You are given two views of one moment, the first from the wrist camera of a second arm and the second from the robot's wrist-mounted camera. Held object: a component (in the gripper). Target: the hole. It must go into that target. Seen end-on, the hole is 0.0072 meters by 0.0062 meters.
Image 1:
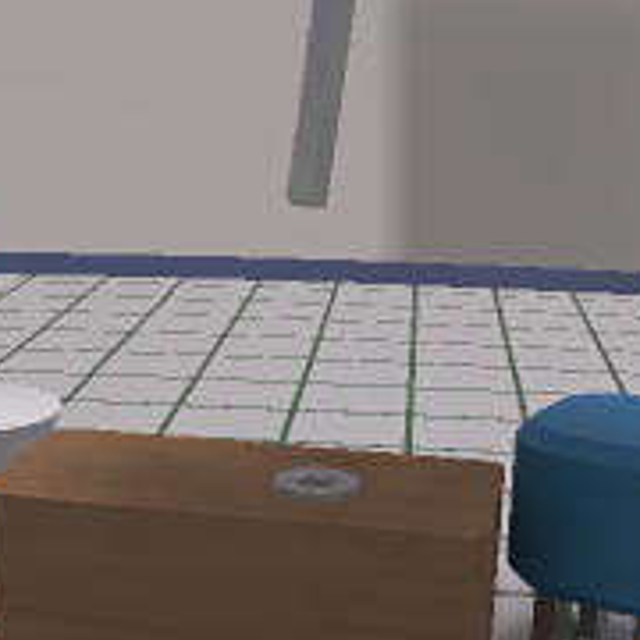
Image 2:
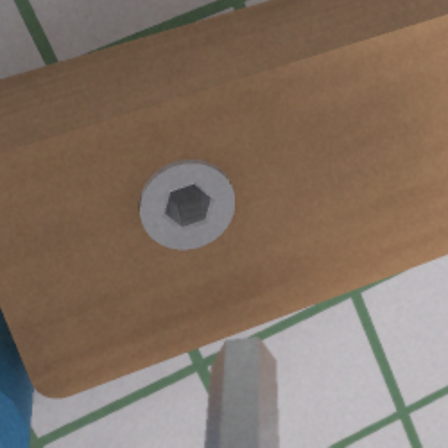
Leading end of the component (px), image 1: (305, 203)
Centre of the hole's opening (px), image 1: (316, 480)
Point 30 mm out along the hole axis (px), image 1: (320, 297)
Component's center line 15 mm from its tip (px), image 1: (319, 109)
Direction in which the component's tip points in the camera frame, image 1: [-0.08, 0.92, 0.39]
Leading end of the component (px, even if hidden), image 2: (243, 361)
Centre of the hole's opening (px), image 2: (188, 207)
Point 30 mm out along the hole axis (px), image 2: (213, 314)
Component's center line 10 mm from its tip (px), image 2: (242, 420)
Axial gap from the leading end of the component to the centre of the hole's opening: 0.0451 m
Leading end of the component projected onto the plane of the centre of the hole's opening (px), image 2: (196, 186)
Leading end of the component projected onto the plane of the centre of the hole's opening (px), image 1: (300, 484)
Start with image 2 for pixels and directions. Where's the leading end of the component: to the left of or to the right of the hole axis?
Right
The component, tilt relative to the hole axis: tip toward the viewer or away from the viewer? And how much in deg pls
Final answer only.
Away, 4°
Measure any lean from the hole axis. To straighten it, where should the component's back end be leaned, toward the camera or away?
It should be leaned away from the camera.
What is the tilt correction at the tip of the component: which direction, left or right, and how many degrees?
Left, 9°
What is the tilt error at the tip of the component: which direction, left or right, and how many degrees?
Right, 9°
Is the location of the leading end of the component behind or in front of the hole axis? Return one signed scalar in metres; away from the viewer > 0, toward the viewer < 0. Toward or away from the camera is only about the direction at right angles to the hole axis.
-0.0029
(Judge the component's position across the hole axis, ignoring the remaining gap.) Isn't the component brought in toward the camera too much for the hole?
Yes
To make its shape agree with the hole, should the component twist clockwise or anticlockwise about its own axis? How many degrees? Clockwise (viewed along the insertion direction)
Anticlockwise, 12°
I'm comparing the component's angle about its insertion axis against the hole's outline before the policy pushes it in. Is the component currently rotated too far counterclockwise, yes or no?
No.
